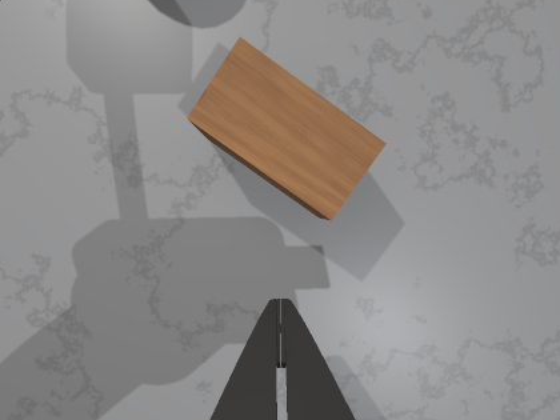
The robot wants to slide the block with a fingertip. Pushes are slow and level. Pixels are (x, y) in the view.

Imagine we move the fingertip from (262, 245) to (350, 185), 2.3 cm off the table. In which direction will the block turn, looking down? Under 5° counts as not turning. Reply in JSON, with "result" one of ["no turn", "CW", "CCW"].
{"result": "CCW"}
